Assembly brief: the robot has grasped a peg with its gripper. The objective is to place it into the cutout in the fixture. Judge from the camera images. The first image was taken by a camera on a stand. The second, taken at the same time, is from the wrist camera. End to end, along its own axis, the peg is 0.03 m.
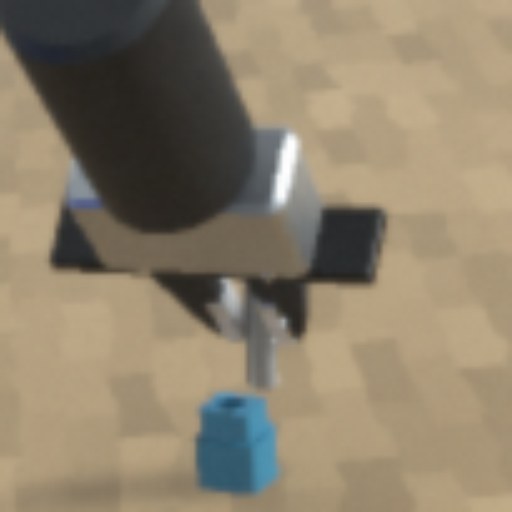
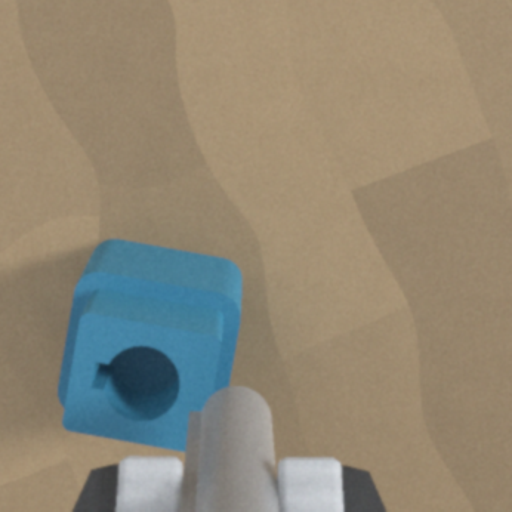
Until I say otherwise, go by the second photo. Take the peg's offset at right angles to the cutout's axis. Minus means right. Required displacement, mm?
10.6 mm

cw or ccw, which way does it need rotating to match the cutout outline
cw

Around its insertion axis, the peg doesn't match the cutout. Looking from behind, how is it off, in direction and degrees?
Counter-clockwise by 10°
